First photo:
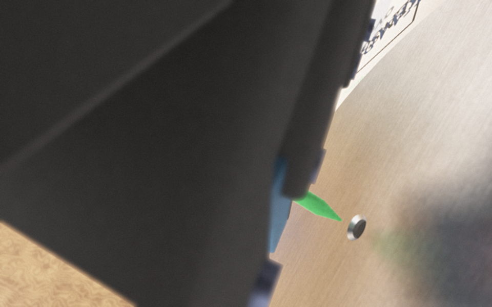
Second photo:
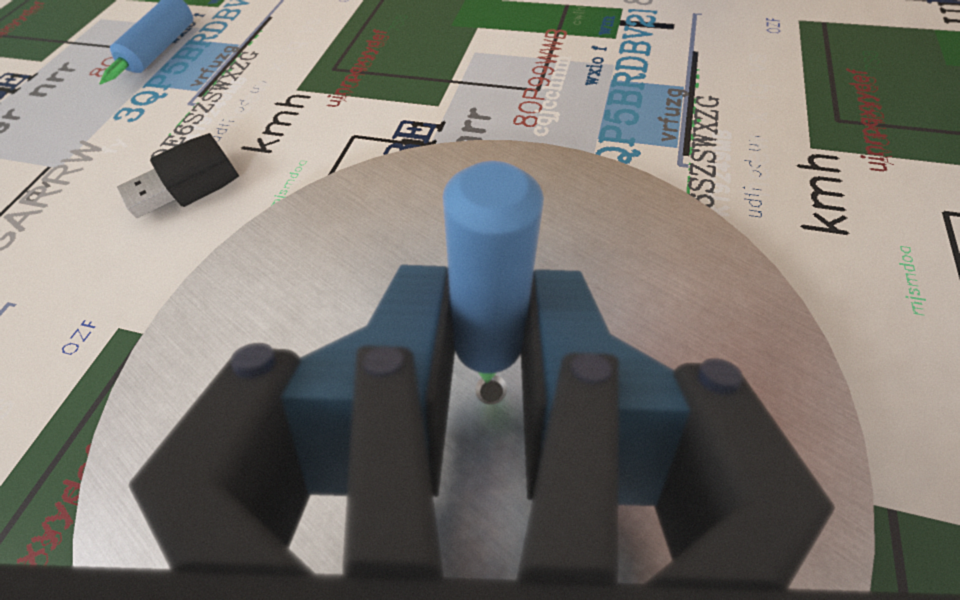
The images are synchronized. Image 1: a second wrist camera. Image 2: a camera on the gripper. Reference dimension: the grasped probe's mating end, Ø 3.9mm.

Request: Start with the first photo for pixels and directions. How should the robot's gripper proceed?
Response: Swing the grasped probe's rear end 3° toward the bottom of the picture and 5° toward the viewer, pivoting on its tip. Move the grasped probe 0.6 mm away from the viewer. Then push it straight in.
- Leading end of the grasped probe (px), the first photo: (341, 220)
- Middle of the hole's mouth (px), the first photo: (356, 227)
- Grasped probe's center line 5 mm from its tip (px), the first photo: (322, 209)
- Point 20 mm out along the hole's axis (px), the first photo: (282, 187)
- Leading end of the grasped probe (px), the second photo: (486, 382)
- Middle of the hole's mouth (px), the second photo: (491, 389)
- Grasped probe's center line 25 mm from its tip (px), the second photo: (489, 314)
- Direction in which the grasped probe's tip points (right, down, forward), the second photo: [-0.02, 0.58, 0.82]
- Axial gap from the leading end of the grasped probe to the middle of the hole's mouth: 4.3 mm
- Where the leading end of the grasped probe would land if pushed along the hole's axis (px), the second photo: (488, 390)
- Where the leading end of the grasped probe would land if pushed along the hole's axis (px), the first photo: (356, 228)
